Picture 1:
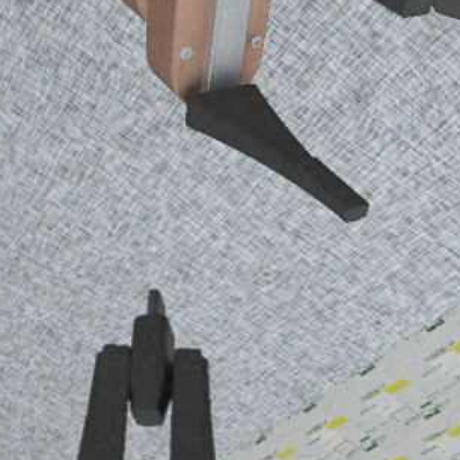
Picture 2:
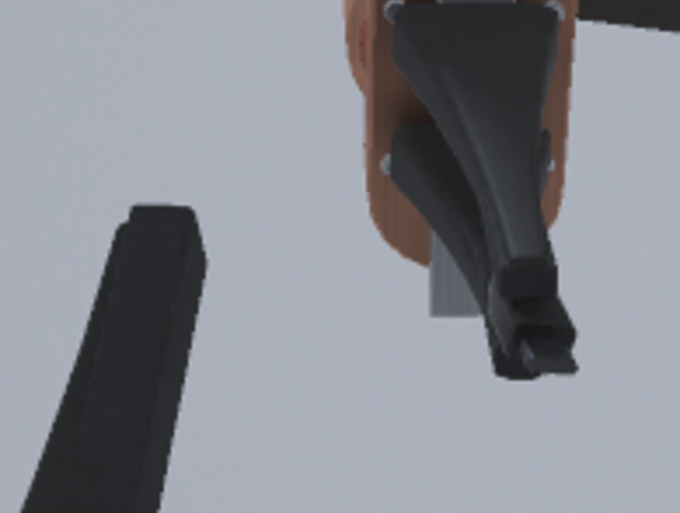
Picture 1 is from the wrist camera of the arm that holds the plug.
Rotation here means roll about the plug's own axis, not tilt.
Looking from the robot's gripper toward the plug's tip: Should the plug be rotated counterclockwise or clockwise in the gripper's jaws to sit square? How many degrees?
13° clockwise
